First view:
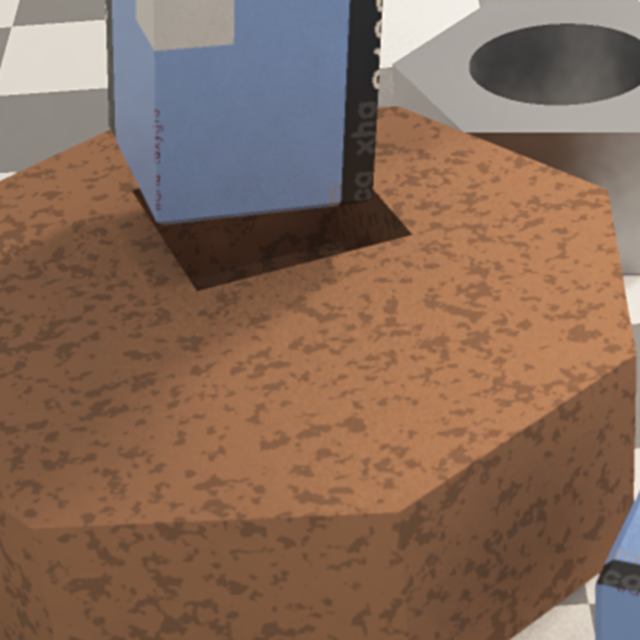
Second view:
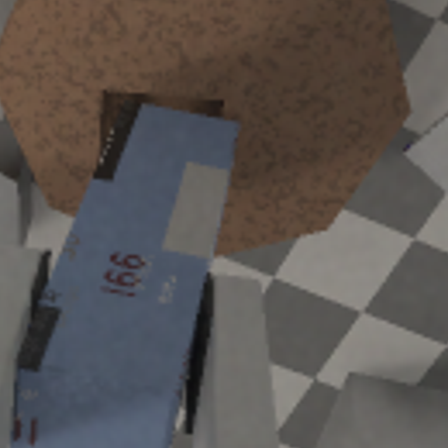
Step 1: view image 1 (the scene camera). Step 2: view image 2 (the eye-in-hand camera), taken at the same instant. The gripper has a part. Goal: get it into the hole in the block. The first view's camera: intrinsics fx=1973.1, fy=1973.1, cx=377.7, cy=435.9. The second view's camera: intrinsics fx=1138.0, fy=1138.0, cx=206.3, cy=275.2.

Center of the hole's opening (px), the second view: (158, 148)
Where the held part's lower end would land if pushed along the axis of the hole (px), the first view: (244, 226)
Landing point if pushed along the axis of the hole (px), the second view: (176, 142)
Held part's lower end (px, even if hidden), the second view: (174, 159)
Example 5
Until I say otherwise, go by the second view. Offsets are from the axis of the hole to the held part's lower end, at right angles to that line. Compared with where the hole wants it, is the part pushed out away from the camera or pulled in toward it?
Pulled in
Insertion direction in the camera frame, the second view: [0.01, -0.59, 0.80]
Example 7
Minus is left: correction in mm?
-3.5 mm
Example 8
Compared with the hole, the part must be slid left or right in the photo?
Left
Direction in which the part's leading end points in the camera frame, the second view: [0.13, -0.57, 0.81]
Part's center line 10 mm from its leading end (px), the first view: (238, 82)
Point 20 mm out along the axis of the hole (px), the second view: (154, 200)
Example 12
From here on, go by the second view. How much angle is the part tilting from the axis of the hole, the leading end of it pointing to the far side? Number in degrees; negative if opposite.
1
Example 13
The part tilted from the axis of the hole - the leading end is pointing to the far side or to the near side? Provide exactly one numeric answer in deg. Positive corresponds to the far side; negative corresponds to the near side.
1
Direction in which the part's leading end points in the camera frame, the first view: [-0.05, 0.83, 0.56]
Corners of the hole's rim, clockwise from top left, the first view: (131, 190), (331, 141), (413, 234), (196, 291)
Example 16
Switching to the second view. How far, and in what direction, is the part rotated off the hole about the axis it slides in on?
3 degrees clockwise
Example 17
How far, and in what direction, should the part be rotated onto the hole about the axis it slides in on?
3 degrees counterclockwise
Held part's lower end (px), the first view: (237, 168)
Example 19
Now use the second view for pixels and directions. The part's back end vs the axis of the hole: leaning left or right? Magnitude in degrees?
7° left
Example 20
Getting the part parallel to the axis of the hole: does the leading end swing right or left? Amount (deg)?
7° left
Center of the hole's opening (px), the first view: (268, 211)
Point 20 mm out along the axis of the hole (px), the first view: (250, 46)
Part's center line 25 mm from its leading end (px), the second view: (154, 226)
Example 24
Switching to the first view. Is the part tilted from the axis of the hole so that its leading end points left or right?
Left
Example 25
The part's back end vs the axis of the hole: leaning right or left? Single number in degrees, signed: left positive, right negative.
-7
